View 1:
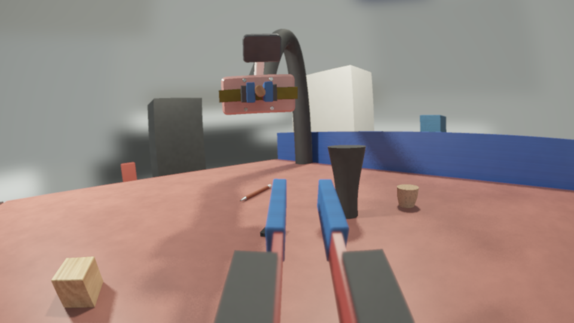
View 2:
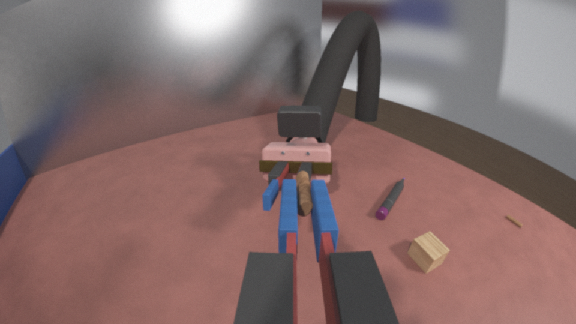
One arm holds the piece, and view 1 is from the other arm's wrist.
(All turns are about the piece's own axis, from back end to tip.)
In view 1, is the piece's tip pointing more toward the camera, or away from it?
Toward
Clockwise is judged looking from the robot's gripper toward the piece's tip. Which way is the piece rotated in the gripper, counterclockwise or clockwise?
Clockwise
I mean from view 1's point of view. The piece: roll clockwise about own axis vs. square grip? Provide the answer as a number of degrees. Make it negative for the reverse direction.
-25
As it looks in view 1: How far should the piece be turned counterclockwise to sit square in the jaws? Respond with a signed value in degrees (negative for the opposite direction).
-25
